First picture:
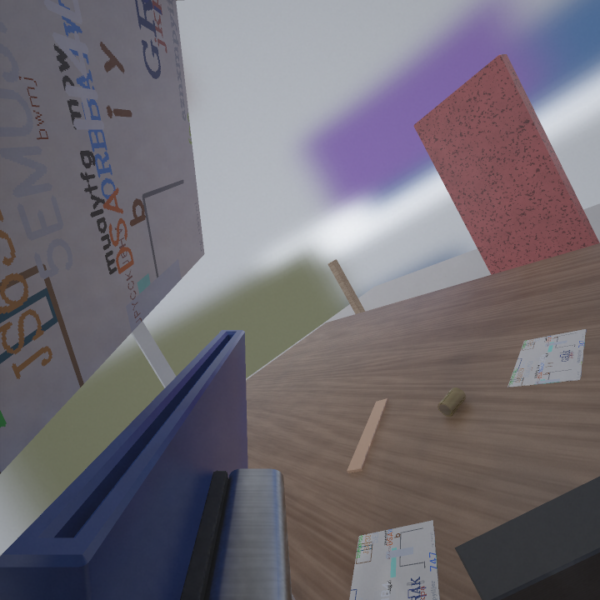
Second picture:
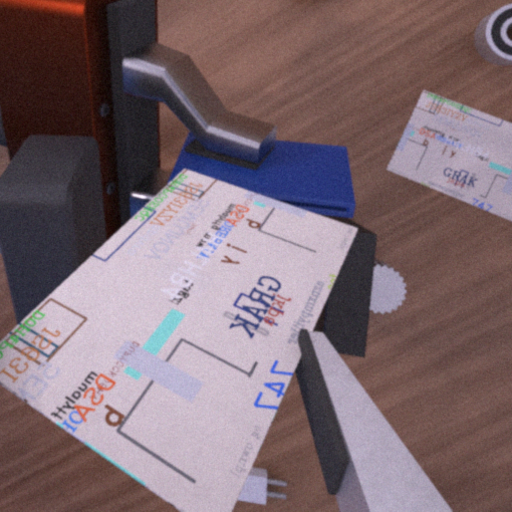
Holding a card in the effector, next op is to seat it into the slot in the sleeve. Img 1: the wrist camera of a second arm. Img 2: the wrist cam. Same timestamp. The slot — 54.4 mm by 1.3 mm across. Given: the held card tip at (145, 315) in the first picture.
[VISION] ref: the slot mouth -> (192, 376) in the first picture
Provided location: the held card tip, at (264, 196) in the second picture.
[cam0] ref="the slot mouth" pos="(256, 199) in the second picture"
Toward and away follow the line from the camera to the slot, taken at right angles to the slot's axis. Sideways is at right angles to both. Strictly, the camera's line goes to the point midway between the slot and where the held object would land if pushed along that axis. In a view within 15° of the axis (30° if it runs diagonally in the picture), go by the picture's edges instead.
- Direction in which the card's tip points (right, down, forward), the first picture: [-0.01, 0.90, 0.44]
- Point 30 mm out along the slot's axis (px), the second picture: (248, 261)
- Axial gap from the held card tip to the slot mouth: 8.4 mm
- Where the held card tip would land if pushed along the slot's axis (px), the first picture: (149, 371)
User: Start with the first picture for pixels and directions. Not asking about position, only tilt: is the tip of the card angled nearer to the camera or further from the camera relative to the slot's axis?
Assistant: Further
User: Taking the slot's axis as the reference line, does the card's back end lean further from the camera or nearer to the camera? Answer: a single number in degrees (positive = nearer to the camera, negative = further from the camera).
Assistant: 17
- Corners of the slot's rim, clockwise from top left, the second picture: (176, 188), (343, 208), (343, 212), (176, 191)
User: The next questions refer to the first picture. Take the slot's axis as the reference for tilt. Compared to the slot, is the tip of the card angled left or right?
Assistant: Right.
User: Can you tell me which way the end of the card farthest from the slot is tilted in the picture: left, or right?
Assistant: Left
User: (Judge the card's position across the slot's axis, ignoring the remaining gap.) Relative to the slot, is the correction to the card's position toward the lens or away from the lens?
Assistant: Toward the lens
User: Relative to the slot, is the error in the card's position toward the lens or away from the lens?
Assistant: Away from the lens
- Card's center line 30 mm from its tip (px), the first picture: (94, 65)
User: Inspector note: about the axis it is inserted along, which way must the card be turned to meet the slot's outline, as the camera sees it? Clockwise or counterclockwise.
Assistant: counterclockwise
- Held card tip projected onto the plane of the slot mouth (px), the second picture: (265, 182)
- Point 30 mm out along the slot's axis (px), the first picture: (182, 152)
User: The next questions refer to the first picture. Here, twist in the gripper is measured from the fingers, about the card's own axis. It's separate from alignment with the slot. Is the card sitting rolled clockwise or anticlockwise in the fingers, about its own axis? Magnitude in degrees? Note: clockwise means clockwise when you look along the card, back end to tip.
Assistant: Anticlockwise, 1°
